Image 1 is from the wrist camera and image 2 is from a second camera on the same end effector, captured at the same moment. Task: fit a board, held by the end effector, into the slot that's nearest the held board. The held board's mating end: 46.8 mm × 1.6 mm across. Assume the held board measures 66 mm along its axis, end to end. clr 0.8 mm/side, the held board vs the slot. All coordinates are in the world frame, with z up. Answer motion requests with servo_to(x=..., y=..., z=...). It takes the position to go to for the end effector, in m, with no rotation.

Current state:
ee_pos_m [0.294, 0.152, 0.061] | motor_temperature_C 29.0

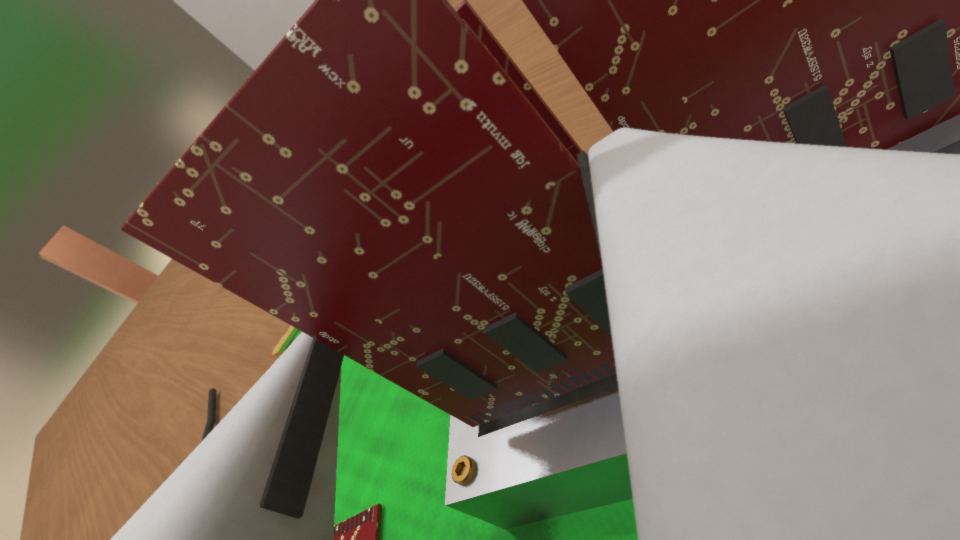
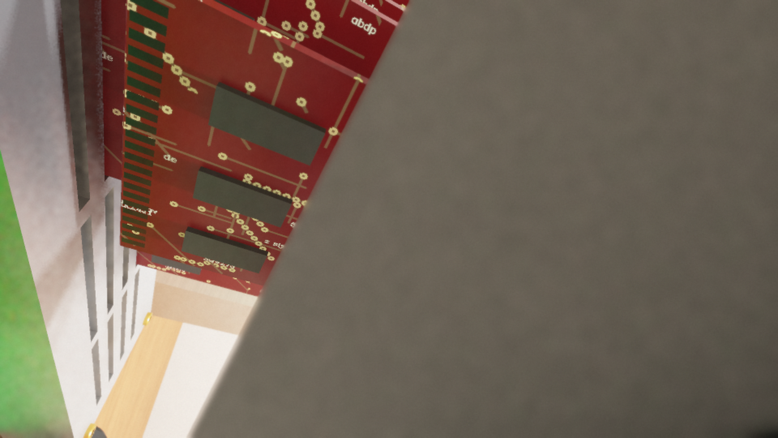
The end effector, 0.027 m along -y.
servo_to(x=0.294, y=0.125, z=0.061)

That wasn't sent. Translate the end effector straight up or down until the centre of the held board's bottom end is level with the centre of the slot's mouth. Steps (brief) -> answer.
Now at [0.294, 0.152, 0.061]
Move by [0.000, 0.000, -0.007]
x: 0.294 + 0.000 = 0.294
y: 0.152 + 0.000 = 0.152
z: 0.061 - 0.007 = 0.054
Answer: servo_to(x=0.294, y=0.152, z=0.054)

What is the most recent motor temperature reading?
29.0 C
